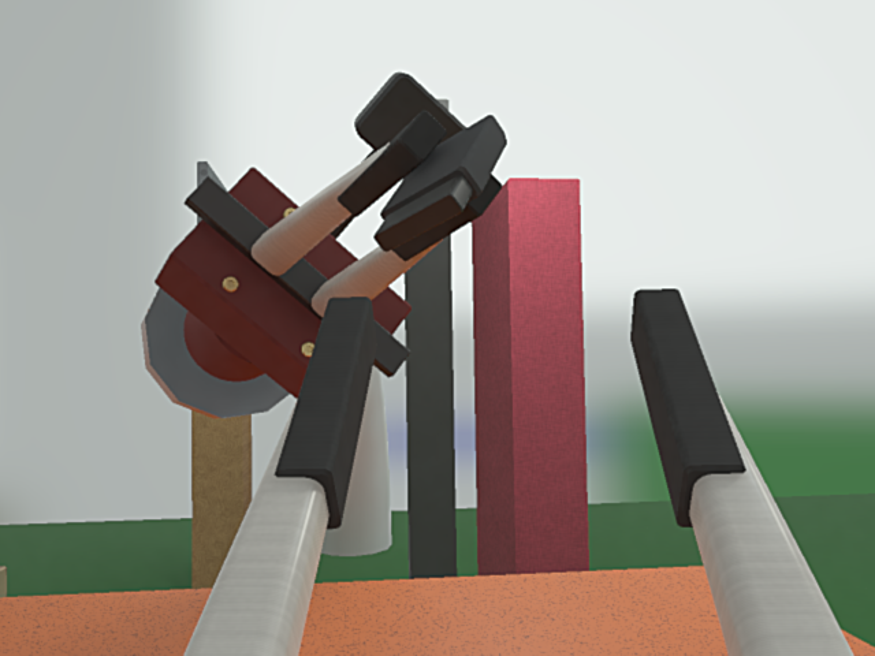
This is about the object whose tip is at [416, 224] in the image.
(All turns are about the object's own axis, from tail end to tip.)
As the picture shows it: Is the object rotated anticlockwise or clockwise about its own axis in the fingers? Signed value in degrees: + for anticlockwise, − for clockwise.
-12
